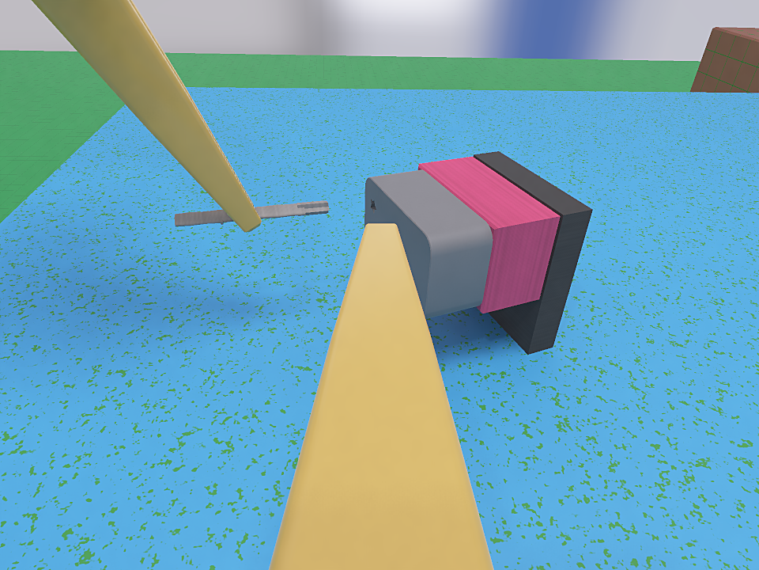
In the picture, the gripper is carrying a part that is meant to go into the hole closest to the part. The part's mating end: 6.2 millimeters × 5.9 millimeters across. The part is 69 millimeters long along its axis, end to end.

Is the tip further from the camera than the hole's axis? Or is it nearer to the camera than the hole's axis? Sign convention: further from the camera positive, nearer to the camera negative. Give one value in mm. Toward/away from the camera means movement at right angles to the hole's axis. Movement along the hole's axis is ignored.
2.6
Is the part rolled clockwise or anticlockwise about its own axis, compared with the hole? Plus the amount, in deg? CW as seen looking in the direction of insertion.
Unclear from this view: probably between 30 deg clockwise and 5 deg anticlockwise. A closer look or another angle would help.
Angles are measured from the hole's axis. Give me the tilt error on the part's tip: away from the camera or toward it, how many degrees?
Toward the camera, 6°
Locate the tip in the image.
[328, 206]
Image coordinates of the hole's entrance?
[373, 205]
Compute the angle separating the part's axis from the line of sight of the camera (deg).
80
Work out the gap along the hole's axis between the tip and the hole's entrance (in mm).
21.6
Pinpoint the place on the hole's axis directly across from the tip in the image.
[330, 212]
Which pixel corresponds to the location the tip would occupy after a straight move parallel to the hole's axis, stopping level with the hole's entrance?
[370, 200]
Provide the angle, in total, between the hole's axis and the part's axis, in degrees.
7
